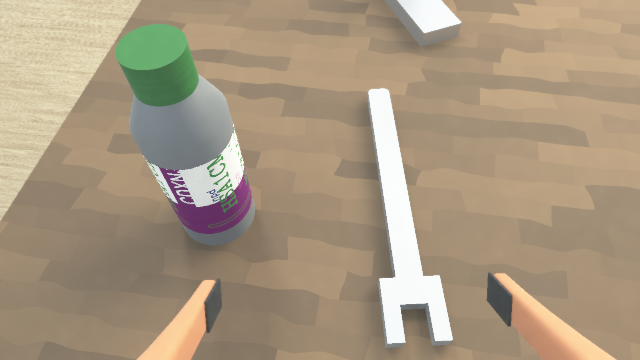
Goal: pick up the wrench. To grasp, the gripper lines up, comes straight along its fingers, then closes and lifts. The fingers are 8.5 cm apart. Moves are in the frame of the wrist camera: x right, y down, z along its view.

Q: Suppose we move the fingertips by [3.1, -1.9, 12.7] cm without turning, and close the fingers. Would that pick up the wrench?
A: No.

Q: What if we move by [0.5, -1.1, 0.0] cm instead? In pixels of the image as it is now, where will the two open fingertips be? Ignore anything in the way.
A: [237, 259] and [503, 253]

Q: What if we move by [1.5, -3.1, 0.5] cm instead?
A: [269, 196] and [525, 189]

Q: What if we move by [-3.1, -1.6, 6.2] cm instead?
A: [184, 224] and [369, 220]

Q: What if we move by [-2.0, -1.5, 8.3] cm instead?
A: [218, 221] and [387, 217]

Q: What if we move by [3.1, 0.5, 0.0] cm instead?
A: [318, 306] and [584, 301]

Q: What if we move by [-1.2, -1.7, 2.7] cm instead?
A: [204, 229] and [427, 224]

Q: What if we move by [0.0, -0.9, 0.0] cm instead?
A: [221, 264] and [487, 258]
